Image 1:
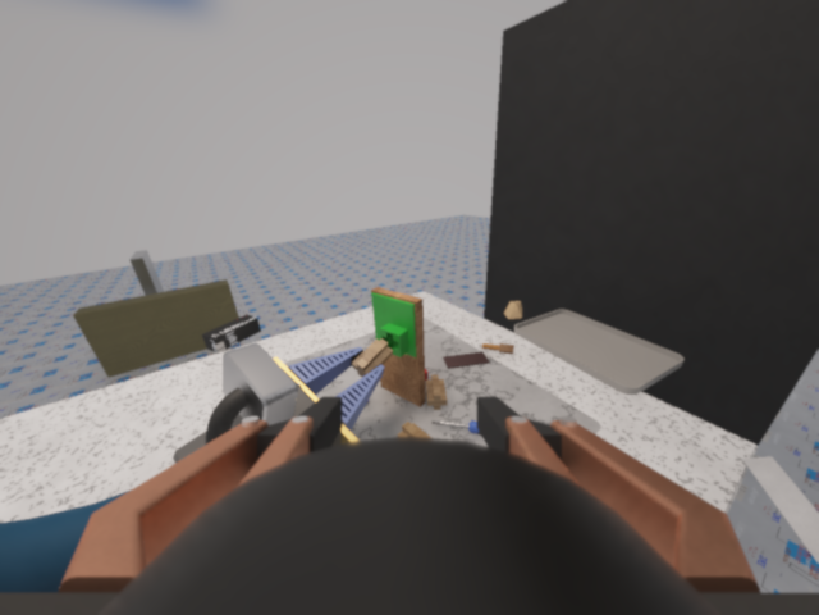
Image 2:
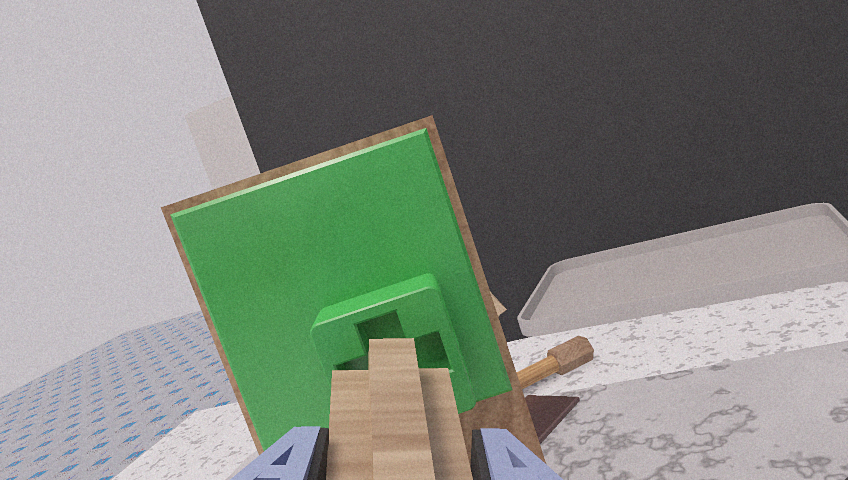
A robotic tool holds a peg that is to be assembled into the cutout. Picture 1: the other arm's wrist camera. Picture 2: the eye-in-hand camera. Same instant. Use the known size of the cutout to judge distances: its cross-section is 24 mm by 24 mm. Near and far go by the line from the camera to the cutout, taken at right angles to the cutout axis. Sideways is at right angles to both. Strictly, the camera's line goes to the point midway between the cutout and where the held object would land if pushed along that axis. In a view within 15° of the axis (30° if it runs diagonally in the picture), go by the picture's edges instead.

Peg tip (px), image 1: (384, 346)
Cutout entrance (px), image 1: (390, 342)
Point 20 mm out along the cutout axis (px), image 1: (378, 350)
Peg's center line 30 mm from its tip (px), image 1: (366, 365)
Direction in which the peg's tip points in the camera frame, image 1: [0.59, -0.59, 0.55]
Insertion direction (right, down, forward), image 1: [0.61, -0.35, 0.71]
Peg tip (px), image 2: (390, 387)
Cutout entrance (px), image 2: (393, 368)
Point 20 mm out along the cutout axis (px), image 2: (391, 403)
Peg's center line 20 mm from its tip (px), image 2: (395, 455)
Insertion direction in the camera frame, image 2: [-0.03, -0.14, 0.99]
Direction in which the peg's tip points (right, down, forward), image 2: [-0.10, -0.40, 0.91]
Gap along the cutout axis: 9 mm
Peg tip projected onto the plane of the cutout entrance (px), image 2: (391, 372)
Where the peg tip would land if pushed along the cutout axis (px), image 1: (389, 343)

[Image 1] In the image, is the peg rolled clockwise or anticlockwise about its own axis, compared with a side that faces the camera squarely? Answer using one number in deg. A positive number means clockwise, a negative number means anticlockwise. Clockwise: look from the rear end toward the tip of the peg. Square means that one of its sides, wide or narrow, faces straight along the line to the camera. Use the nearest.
-23

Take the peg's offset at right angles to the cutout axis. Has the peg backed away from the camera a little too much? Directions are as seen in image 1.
Yes

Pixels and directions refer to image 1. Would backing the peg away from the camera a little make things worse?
Yes

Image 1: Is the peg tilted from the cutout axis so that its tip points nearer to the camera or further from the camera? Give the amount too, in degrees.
Nearer, 12°

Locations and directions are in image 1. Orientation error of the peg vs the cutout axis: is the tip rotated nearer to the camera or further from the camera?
Nearer

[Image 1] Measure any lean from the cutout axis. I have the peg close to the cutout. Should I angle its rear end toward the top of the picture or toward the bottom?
Top

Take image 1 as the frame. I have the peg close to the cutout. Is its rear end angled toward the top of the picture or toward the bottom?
Bottom

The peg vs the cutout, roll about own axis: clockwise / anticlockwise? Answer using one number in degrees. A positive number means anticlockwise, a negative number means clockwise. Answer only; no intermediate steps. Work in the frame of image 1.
-20
